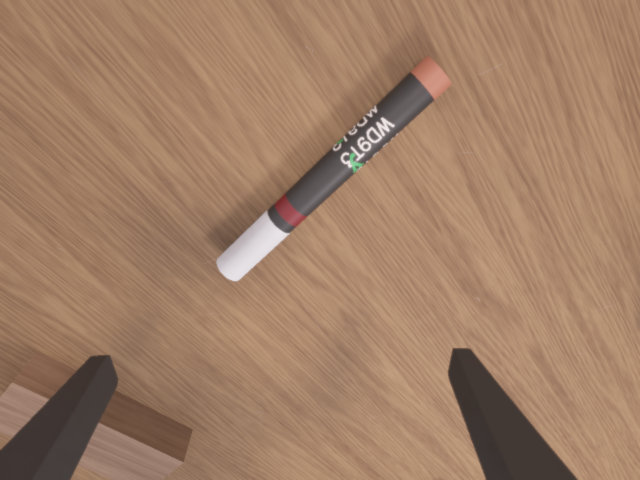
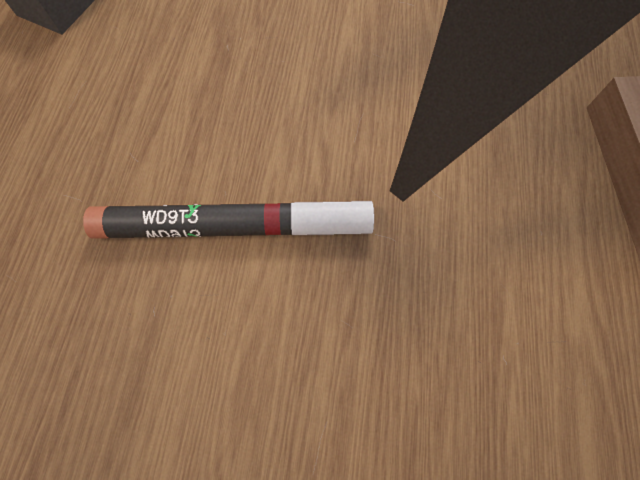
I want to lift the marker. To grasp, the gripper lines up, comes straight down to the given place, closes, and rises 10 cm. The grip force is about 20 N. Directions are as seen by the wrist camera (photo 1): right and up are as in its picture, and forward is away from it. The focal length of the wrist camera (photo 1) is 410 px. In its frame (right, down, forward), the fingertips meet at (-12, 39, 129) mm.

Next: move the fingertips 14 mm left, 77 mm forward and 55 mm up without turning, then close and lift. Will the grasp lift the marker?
Yes

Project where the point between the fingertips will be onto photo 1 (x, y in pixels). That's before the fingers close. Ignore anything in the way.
(268, 209)

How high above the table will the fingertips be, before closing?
5 mm
